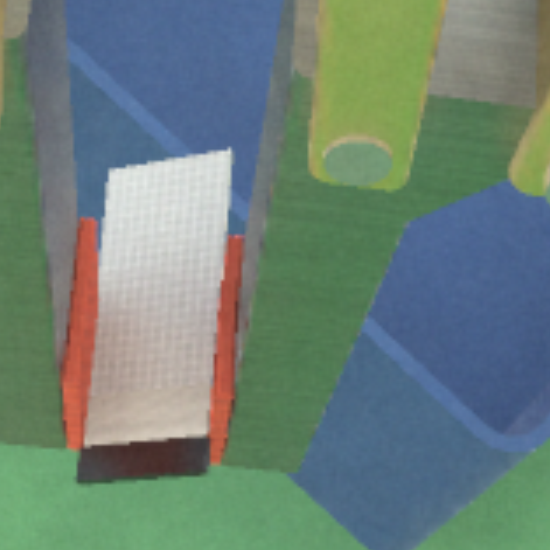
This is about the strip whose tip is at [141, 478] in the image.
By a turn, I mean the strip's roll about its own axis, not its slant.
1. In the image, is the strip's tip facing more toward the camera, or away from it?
Toward

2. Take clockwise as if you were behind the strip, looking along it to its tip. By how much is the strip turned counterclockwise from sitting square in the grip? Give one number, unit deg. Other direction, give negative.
-25.0
